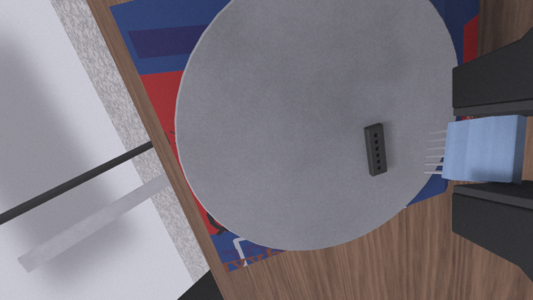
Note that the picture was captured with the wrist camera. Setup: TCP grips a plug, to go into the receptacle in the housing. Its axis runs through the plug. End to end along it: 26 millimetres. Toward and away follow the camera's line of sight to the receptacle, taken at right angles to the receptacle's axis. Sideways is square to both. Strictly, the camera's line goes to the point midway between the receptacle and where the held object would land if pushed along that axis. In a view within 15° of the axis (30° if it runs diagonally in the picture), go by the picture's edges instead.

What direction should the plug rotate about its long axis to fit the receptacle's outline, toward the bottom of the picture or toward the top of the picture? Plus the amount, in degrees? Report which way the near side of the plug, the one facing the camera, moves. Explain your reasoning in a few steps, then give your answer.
Across its tip, its midline runs from (424, 172) to (430, 131)
Matched to the receptacle, that would run from (434, 171) to (420, 132)
So it's rolled about 32° toward the top of the picture
So: 32° down
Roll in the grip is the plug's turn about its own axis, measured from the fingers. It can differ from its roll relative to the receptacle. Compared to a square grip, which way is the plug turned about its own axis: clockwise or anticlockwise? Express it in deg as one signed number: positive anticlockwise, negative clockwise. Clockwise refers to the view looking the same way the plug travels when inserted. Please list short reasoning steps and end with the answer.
Across its tip, its midline runs from (424, 172) to (430, 131)
Square in the fingers, that would run from (428, 172) to (426, 130)
So it's rolled about 13° clockwise
So: -13
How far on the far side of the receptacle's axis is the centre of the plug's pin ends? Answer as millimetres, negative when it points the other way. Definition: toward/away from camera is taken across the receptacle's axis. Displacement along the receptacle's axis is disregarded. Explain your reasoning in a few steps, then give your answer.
Tip at (427, 151), receptacle at (378, 151)
Gap along the axis ≈ 8.1 mm
Pushed straight in, it lands at (410, 142)
Its miss has a component of 21.3 px further from the camera
Scale that way ≈ 2.32 px/mm
Offset = 21.3 / 2.32 = 9.2 mm
So: +9.2
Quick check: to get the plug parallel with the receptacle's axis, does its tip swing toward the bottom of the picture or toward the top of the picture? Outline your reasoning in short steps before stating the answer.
Tip at (427, 151)
20 mm back along its center line: (491, 149)
If it were straight, that would be at (484, 181)
The difference has a component of 31.9 px toward the top of the picture
At about 4.2 px/mm, that's 31.9 / 4.2 = 7.6 mm
Its back end leans asin(7.6 / 20) = 22° that way, so its tip points toward the bottom of the picture
So: up
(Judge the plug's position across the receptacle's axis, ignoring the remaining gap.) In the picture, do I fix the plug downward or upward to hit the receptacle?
Fix it downward in the picture.
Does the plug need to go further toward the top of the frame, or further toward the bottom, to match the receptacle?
Further toward the bottom
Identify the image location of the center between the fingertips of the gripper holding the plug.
(490, 149)
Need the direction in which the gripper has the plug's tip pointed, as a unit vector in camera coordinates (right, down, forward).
[-0.26, 0.06, 0.96]
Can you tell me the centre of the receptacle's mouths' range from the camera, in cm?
10.2 cm
